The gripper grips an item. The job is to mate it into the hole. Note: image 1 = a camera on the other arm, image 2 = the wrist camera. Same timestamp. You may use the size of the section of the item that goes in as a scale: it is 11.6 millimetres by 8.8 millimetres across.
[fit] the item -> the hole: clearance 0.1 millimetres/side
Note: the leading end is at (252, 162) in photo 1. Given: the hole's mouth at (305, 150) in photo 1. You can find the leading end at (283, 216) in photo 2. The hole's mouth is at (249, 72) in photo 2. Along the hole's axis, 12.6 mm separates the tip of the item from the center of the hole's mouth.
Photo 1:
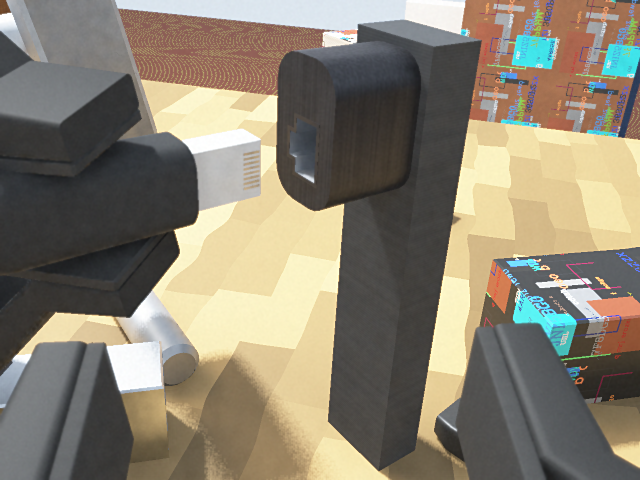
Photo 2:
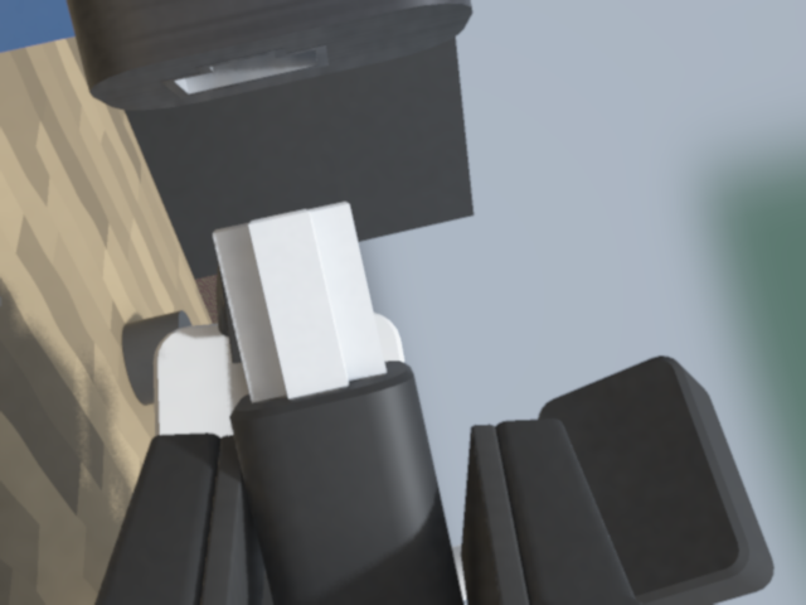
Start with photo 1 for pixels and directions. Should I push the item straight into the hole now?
Yes. It's lined up and straight, so guide it straight in.
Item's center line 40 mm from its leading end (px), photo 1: (40, 209)
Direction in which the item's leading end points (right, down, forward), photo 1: [0.80, -0.25, 0.54]
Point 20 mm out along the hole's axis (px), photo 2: (303, 299)
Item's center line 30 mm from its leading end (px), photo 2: (358, 546)
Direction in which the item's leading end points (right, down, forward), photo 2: [-0.21, -0.97, -0.07]
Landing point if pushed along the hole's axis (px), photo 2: (249, 72)
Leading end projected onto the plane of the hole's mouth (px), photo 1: (305, 150)
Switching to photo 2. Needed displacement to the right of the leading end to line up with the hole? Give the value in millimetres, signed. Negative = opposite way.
0
